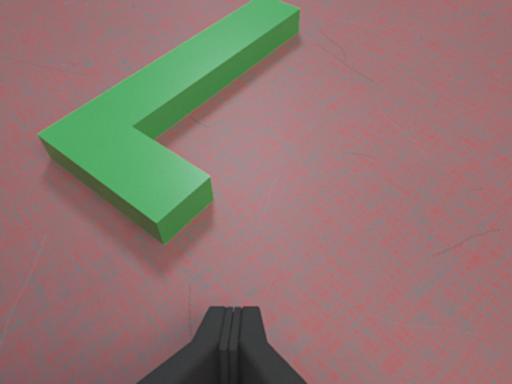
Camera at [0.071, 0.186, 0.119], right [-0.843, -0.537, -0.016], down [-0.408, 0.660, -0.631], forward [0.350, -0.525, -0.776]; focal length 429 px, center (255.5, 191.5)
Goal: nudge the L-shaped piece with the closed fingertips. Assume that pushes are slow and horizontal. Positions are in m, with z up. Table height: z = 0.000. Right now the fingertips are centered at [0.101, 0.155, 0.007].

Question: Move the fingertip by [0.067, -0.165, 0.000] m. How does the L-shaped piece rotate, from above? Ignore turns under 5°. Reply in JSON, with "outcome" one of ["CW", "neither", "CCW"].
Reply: {"outcome": "neither"}

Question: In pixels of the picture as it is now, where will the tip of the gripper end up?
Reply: [306, 4]

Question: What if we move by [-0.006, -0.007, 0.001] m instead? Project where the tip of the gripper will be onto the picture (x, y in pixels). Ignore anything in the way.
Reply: [266, 324]
